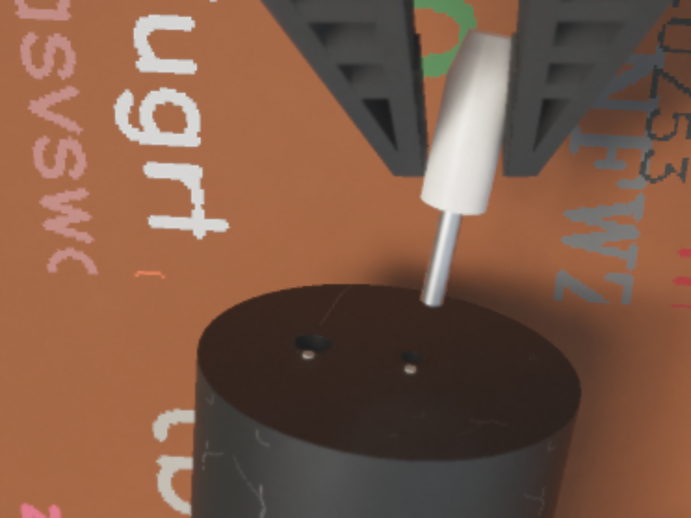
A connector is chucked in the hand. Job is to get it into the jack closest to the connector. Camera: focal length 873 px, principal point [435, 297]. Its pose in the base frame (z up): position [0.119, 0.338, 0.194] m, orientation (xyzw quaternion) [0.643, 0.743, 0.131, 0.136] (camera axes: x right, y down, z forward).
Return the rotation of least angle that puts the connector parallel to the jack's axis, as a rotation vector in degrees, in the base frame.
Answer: [0, 0, 4]
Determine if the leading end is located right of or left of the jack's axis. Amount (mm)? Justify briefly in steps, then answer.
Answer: Leading end at [431, 303], jack at [412, 357]
Gap along the axis ≈ 10.9 mm
Pushed straight in, it lands at [422, 361]
Its miss has a component of 11.0 px right
Scale that way ≈ 5.75 px/mm
Offset = 11.0 / 5.75 = 1.9 mm
=> Right, 1.9 mm
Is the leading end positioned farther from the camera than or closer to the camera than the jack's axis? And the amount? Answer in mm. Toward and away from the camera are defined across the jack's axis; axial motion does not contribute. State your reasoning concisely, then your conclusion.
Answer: Leading end at [431, 303], jack at [412, 357]
Gap along the axis ≈ 10.9 mm
Pushed straight in, it lands at [422, 361]
Its miss has a component of 2.5 px closer to the camera
Scale that way ≈ 2.51 px/mm
Offset = 2.5 / 2.51 = 1.0 mm
=> Closer, 1.0 mm
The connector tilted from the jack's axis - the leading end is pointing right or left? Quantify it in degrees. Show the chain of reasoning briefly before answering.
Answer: Leading end at [431, 303]
30 mm back along its center line: [469, 130]
If it were straight, that would be at [457, 128]
The difference has a component of 12.8 px right
At about 6.4 px/mm, that's 12.8 / 6.4 = 2.0 mm
Its back end leans asin(2.0 / 30) = 4° that way, so its leading end points left
=> Left, 4°
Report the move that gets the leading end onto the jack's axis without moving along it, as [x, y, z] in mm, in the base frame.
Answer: [0.0, -1.9, -1.0]
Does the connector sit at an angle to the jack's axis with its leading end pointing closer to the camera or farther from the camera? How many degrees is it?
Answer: 0°
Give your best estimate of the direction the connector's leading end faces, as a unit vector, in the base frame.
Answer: [1.00, -0.07, 0.00]
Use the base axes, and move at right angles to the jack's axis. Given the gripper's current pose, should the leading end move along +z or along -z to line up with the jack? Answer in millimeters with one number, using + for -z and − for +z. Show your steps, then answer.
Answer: Move right ≈ -1.9 mm, along [0.00, 1.00, 0.01]
Move farther from the camera ≈ 1.0 mm, along [0.00, 0.01, -1.00]
z: -1.9 × 0.01 + 1.0 × -1.0 = -1.0 mm
=> 1.0
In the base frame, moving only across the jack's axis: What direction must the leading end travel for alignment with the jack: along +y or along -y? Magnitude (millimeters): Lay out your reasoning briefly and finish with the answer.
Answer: Move right ≈ -1.9 mm, along [0.00, 1.00, 0.01]
Move farther from the camera ≈ 1.0 mm, along [0.00, 0.01, -1.00]
y: -1.9 × 1.0 + 1.0 × 0.01 = -1.9 mm
=> -y, 1.9 mm
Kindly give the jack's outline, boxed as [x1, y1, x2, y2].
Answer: [399, 351, 424, 363]
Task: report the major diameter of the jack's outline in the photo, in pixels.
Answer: 25 px
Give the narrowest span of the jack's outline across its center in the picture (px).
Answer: 11 px
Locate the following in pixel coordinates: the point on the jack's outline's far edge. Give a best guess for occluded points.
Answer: [413, 351]
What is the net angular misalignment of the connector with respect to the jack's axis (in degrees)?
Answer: 4°
